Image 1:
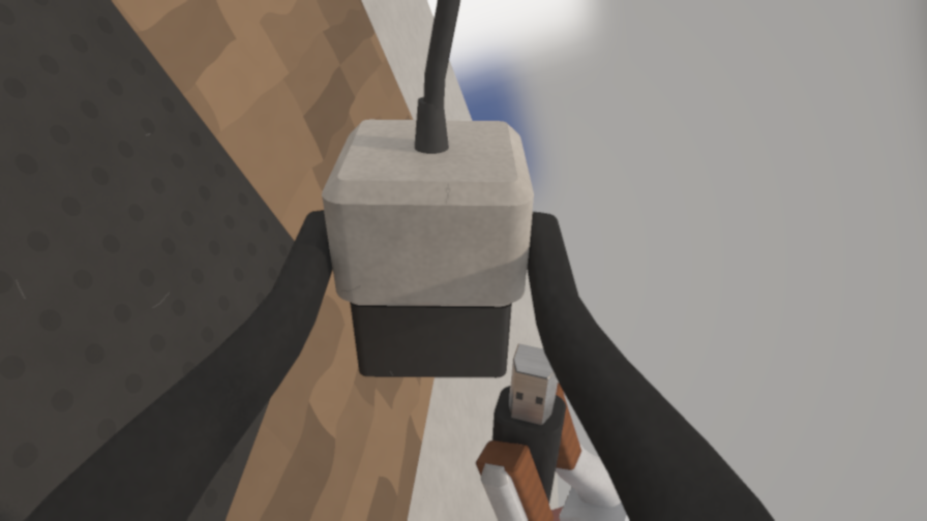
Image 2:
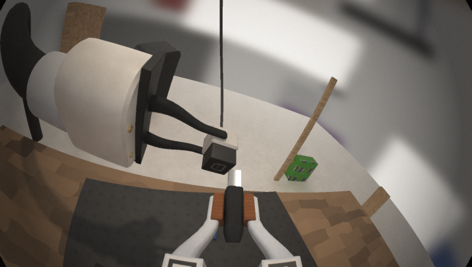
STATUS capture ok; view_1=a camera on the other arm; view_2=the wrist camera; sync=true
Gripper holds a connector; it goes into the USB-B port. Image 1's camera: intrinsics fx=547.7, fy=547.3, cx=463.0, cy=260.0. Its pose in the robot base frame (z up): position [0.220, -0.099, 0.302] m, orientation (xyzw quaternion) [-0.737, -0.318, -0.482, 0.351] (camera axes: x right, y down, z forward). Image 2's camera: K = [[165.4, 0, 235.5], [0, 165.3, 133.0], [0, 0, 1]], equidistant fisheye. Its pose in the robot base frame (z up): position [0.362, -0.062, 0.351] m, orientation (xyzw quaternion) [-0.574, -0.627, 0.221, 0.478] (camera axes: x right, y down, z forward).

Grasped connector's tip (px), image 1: [536, 360]
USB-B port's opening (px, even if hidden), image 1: [435, 331]
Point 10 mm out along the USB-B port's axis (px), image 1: [436, 376]
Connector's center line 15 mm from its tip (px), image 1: [529, 418]
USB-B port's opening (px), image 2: [218, 167]
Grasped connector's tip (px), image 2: [234, 172]
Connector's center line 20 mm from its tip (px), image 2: [233, 201]
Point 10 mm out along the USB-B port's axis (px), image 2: [217, 179]
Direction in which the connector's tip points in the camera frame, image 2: [0.01, -0.76, 0.64]
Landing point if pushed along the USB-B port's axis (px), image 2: [234, 158]
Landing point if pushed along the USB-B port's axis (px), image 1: [541, 313]
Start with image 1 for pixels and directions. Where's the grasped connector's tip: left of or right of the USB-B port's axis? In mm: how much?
16.9 mm right
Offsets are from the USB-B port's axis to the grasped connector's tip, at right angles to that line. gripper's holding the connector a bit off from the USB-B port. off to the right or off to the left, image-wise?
to the right
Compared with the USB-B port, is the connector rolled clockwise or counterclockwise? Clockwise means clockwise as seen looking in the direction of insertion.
Counterclockwise
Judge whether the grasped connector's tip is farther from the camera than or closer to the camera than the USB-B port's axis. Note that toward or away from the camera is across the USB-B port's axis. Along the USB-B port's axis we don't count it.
Farther
